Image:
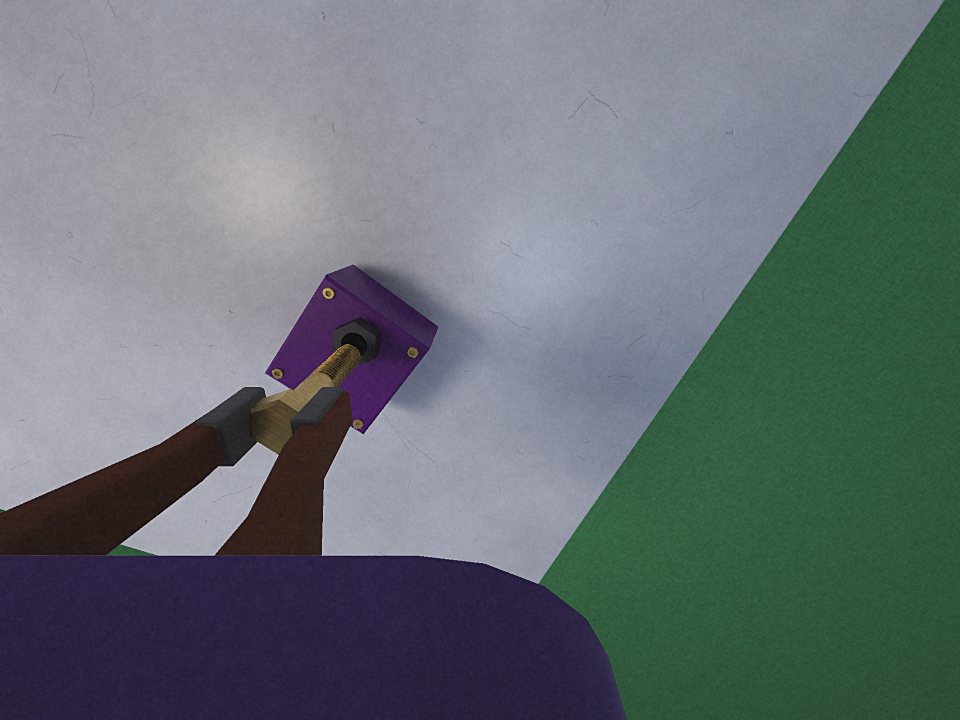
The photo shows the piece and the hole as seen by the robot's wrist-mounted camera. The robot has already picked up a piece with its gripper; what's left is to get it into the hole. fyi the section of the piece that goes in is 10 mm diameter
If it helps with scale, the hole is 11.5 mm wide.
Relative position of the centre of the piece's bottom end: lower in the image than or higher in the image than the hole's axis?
lower

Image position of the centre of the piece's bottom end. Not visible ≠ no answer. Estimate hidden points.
(349, 355)

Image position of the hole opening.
(354, 345)

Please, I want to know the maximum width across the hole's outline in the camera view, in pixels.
27 px

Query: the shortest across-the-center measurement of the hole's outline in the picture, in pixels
24 px

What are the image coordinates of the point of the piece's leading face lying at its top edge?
(347, 344)

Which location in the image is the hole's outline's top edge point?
(352, 332)

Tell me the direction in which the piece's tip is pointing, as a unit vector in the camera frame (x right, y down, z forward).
[0.00, -0.35, 0.94]

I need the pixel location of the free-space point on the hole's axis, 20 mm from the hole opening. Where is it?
(337, 361)

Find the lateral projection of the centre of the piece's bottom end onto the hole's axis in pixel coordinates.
(348, 350)

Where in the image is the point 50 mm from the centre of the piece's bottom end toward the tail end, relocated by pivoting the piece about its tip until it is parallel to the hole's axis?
(293, 413)

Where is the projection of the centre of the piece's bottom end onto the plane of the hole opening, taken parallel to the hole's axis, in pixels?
(354, 349)
